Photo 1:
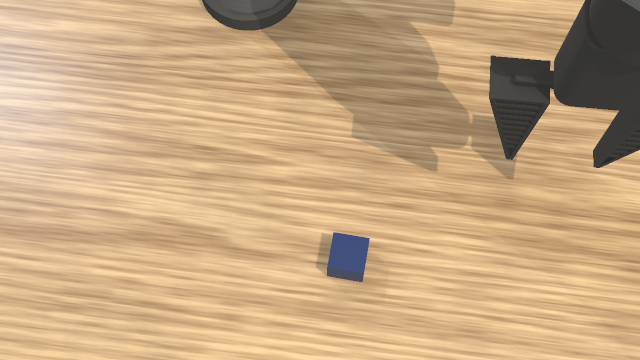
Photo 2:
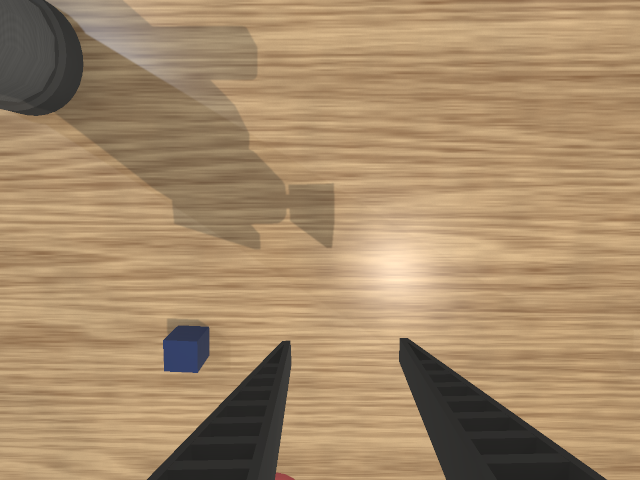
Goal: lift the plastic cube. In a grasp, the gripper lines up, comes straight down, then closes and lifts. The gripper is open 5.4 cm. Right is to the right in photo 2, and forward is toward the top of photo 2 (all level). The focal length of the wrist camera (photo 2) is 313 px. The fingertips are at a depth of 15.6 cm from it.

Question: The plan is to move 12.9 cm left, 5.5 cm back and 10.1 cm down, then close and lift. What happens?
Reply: It's held firmly, and lifts cleanly.

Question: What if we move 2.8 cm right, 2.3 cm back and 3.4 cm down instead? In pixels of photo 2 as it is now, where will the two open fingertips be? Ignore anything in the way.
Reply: (341, 357) and (429, 355)

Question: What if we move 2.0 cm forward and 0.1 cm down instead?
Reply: (290, 314) and (400, 311)

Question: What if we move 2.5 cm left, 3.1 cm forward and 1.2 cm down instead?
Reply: (244, 284) and (348, 282)

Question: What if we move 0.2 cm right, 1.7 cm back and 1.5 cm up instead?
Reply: (291, 404) and (409, 402)
